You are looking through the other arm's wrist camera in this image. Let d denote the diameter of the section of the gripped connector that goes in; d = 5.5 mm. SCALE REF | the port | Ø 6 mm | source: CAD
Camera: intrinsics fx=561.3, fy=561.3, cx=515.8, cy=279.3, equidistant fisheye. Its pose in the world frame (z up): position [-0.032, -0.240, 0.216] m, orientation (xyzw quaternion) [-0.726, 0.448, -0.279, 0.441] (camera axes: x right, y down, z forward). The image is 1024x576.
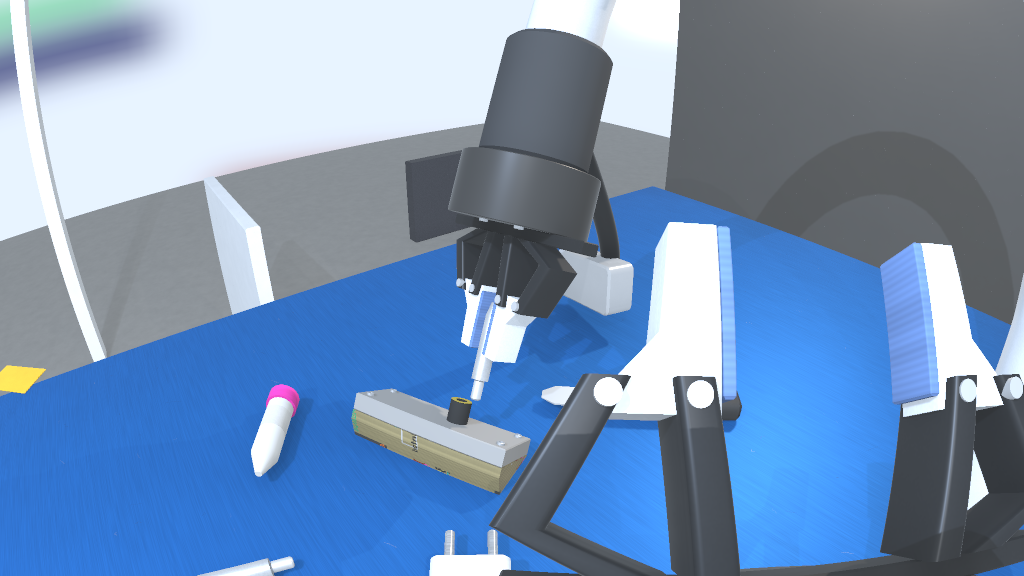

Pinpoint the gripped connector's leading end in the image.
x=475, y=399

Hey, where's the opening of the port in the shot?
x=461, y=400

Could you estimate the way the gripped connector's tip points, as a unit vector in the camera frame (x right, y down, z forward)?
[-0.22, 0.97, -0.13]

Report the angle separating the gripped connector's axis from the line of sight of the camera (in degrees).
85

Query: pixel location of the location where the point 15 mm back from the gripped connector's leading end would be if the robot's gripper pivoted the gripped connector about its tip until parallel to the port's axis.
x=481, y=373

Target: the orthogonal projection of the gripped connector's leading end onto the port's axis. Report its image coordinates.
x=462, y=397

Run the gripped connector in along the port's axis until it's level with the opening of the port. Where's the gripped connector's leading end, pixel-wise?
x=474, y=402

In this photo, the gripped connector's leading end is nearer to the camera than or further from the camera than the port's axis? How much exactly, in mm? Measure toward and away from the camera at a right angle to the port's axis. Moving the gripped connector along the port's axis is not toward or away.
Can't tell exactly from this view: probably between 3.0 mm nearer and 7.0 mm further. A closer look or another angle would help.

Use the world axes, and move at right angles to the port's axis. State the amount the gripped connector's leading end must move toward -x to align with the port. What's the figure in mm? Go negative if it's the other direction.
3.9

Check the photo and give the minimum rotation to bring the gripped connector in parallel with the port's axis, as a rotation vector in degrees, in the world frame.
[3, -6, -2]

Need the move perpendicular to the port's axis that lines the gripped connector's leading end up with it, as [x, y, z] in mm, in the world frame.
[-3.9, 5.4, 2.2]

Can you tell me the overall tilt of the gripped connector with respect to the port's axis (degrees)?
7
